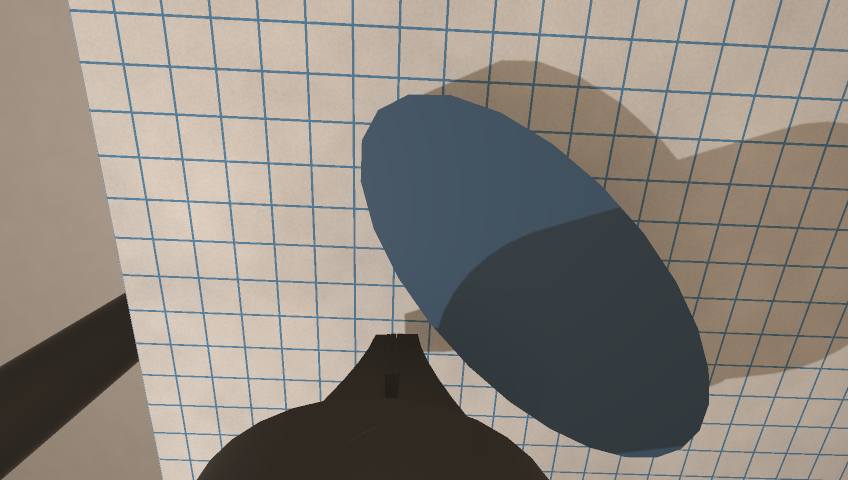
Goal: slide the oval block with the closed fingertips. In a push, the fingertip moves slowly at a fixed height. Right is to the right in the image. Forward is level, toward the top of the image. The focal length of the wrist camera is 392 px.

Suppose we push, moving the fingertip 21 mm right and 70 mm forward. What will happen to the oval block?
It slides, and turns clockwise by about 30° (seen from above).

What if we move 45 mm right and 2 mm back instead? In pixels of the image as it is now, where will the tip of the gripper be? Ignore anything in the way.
[513, 356]
